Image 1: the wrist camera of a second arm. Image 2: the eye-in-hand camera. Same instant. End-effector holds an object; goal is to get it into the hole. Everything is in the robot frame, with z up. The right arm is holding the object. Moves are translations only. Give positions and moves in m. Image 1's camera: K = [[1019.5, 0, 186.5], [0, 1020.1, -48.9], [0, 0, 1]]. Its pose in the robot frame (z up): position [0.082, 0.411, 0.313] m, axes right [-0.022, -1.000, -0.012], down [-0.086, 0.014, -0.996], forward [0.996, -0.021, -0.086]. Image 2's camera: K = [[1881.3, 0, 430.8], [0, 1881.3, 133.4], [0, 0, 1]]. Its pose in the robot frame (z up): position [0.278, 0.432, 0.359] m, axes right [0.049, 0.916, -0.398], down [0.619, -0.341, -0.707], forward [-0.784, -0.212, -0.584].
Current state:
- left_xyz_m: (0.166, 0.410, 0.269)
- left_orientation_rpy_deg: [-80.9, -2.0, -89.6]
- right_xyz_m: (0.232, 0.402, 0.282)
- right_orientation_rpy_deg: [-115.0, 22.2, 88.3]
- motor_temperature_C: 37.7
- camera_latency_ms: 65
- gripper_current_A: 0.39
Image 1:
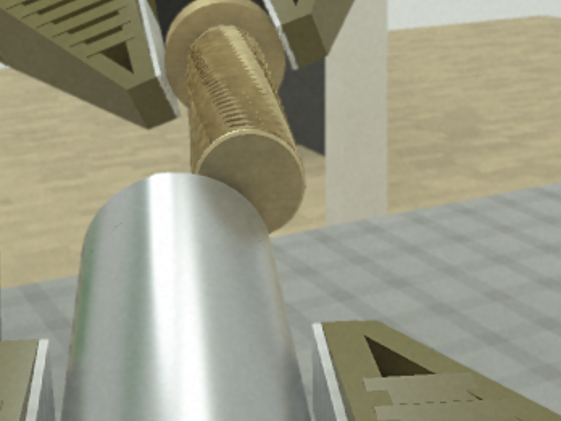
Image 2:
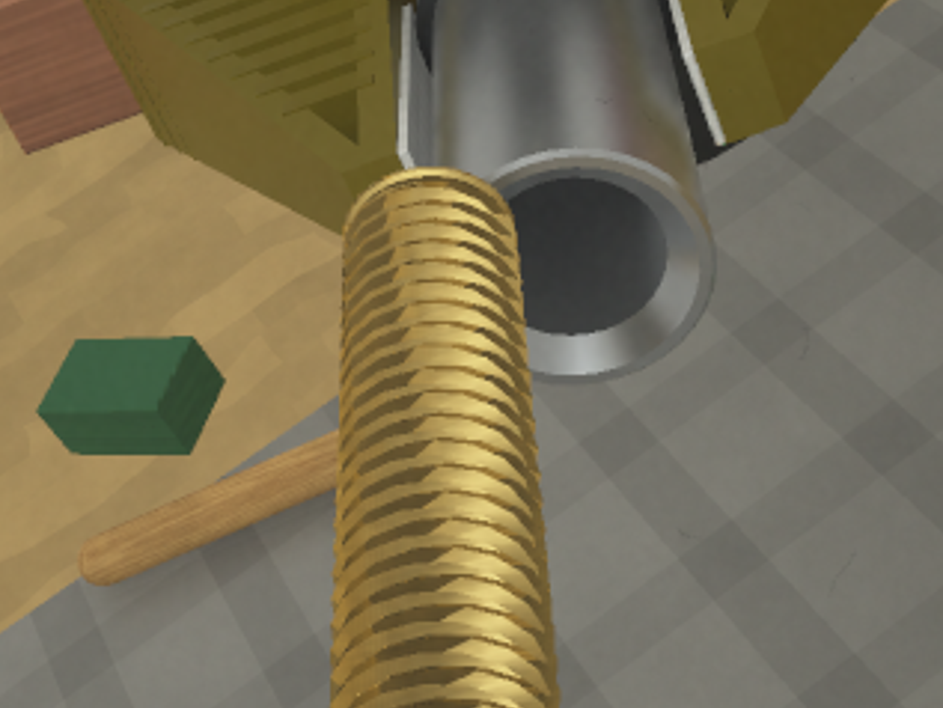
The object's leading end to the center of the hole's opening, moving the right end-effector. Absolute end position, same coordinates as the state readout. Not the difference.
(0.232, 0.410, 0.274)
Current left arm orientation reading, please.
[-80.9, -2.0, -89.6]
